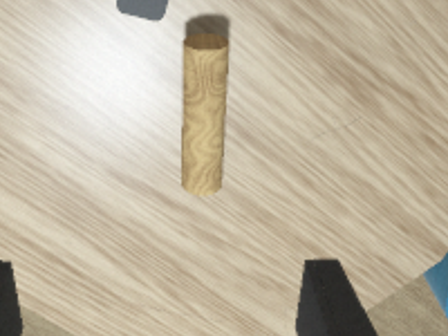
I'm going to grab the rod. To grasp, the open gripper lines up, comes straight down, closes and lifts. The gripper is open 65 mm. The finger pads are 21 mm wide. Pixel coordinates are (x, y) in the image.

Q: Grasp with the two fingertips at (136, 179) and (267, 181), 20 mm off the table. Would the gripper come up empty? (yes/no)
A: yes
